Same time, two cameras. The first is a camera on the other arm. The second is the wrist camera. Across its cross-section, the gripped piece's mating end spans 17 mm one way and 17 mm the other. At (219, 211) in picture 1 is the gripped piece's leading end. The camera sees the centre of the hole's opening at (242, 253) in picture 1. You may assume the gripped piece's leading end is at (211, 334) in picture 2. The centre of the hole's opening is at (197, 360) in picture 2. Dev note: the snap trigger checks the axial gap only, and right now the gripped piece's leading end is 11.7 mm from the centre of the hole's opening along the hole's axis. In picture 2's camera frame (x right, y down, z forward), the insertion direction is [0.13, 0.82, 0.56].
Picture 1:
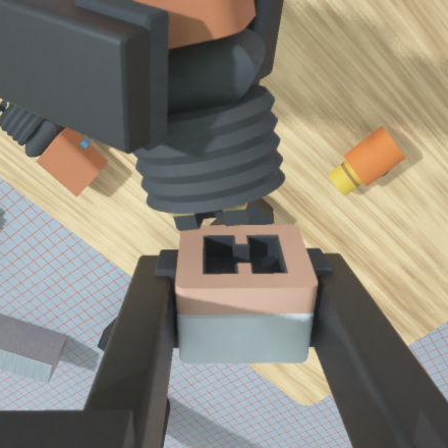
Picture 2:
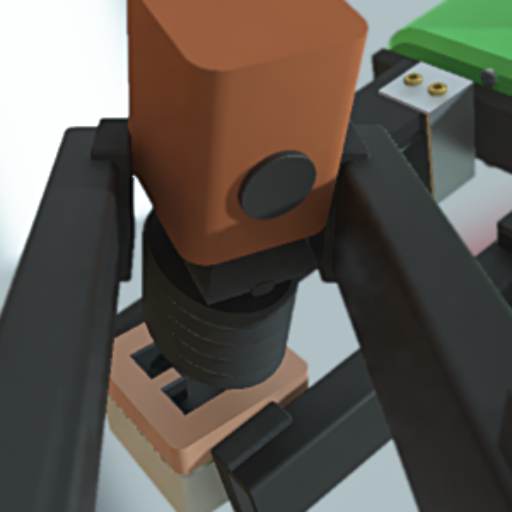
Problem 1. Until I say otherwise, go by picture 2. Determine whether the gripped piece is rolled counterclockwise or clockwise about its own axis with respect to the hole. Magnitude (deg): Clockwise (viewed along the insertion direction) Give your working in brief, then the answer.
Across its leading end, its midline runs from (172, 347) to (248, 322)
Matched to the hole, that would run from (176, 353) to (244, 316)
So it's rolled about 12° clockwise
=> clockwise, 12°
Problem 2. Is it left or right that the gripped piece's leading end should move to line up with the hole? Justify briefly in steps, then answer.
Leading end at (211, 334), hole at (197, 360)
Gap along the axis ≈ 11.7 mm
Pushed straight in, it lands at (215, 376)
Its miss has a component of 16.6 px right
Scale that way ≈ 4.93 px/mm
Offset = 16.6 / 4.93 = 3.4 mm
=> left
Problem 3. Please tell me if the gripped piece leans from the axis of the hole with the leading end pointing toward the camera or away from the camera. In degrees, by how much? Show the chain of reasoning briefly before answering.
If it were straight, the gripped piece would be seen about 46° from end-on
It's seen about 37° from end-on
Its rear end leans 46 - 37 = 9° toward the camera, so its leading end points away from the camera
=> away, 9°
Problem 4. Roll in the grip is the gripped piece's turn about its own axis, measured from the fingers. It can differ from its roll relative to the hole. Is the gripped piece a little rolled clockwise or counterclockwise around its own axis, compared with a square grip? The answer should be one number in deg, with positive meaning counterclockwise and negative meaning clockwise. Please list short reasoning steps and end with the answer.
Across its leading end, its midline runs from (172, 347) to (248, 322)
Square in the fingers, that would run from (169, 333) to (253, 335)
So it's rolled about 23° counterclockwise
=> 23
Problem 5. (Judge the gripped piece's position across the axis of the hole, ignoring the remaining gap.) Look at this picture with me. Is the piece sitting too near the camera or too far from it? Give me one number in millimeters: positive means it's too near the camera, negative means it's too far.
+5.1 mm
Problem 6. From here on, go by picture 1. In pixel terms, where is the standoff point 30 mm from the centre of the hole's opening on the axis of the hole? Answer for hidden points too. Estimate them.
(246, 134)
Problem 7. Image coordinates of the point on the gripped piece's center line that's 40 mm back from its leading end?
(178, 29)
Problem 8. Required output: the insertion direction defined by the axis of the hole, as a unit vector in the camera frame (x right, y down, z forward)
[0.01, 0.83, 0.56]
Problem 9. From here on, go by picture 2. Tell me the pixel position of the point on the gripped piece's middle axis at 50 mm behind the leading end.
(229, 133)
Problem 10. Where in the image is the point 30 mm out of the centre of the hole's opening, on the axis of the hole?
(182, 245)
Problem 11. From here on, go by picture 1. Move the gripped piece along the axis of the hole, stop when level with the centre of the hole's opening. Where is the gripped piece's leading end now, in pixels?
(218, 253)
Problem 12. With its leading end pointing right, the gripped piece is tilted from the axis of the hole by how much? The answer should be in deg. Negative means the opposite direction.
12
